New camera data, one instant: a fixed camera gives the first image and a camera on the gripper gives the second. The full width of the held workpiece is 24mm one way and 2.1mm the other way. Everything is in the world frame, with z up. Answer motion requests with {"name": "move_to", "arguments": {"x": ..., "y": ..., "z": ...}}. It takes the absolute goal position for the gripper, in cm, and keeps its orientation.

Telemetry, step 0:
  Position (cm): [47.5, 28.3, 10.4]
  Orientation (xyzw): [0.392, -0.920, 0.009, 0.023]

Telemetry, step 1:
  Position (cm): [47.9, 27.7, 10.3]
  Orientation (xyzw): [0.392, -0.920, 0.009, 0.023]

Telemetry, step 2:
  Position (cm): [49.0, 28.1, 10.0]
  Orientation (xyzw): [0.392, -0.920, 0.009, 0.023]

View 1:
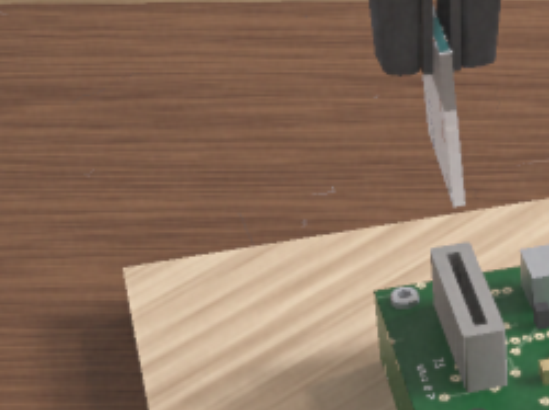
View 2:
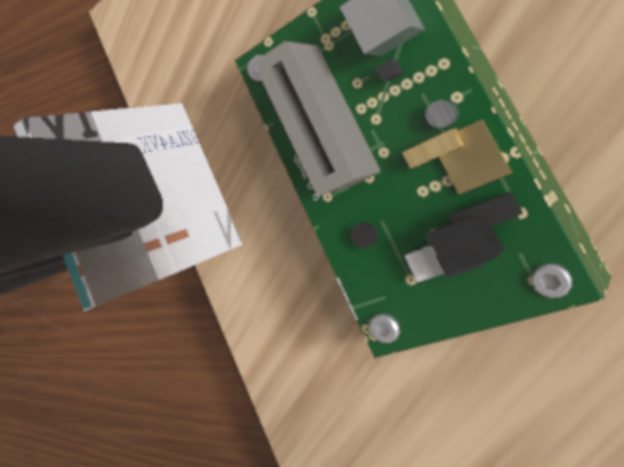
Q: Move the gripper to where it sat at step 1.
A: {"name": "move_to", "arguments": {"x": 47.9, "y": 27.7, "z": 10.3}}

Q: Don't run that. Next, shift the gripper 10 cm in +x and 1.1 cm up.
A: {"name": "move_to", "arguments": {"x": 59.0, "y": 28.1, "z": 11.1}}

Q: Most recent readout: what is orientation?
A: [0.392, -0.920, 0.009, 0.023]
